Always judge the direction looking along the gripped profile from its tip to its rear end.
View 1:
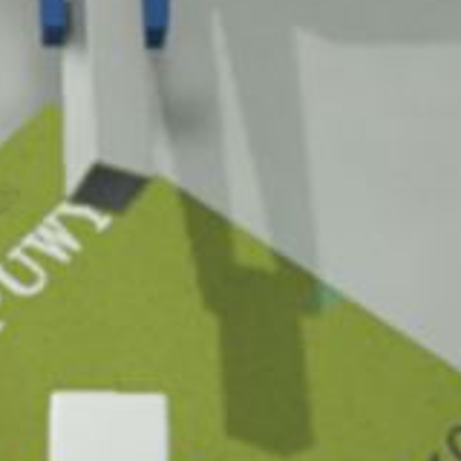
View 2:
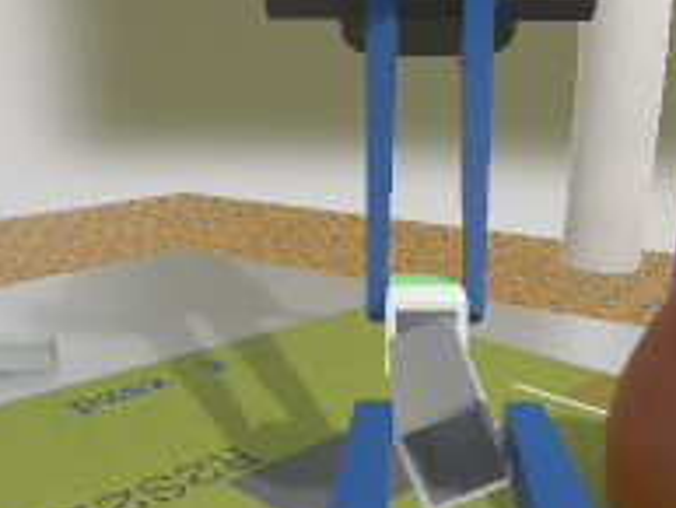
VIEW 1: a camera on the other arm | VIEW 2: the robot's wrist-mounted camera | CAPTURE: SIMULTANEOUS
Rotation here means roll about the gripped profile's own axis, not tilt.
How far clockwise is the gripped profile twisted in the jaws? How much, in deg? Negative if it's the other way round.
+23

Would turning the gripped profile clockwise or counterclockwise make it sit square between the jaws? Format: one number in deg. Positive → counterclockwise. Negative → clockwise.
+23
